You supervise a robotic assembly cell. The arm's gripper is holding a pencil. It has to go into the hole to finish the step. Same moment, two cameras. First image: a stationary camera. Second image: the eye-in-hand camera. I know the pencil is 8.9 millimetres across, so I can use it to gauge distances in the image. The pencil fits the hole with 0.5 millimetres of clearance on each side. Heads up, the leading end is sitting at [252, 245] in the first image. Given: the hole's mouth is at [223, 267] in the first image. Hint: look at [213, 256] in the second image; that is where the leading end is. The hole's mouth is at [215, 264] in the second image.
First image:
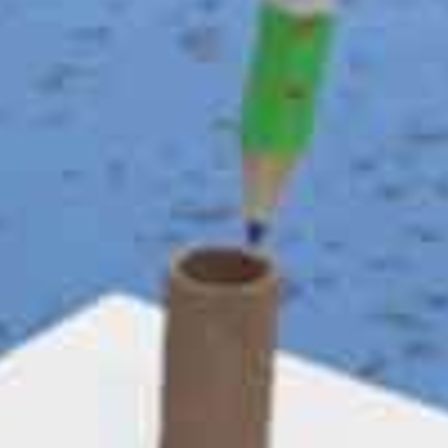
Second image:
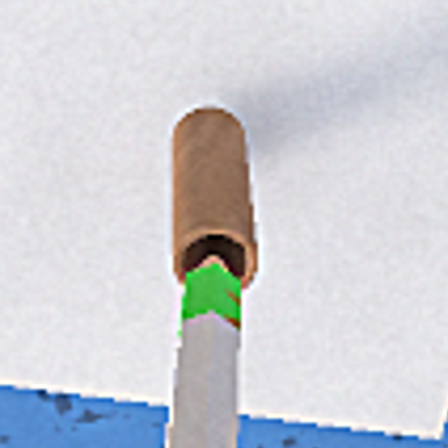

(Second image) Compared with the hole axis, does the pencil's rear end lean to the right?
No

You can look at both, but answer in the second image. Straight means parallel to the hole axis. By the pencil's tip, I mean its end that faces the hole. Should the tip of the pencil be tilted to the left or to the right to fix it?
The tip should be tilted to the left.

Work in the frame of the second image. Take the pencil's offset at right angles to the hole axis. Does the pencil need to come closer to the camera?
No.

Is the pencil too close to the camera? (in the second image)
Yes.

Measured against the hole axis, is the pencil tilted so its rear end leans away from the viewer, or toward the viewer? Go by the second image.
Toward
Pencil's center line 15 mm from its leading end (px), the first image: [277, 120]
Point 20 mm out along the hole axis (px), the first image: [232, 99]
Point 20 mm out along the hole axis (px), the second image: [219, 334]
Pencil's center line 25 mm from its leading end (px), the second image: [208, 329]
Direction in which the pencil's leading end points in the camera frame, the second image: [0.05, -0.50, 0.86]
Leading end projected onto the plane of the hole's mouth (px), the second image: [213, 245]
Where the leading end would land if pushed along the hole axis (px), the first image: [251, 272]
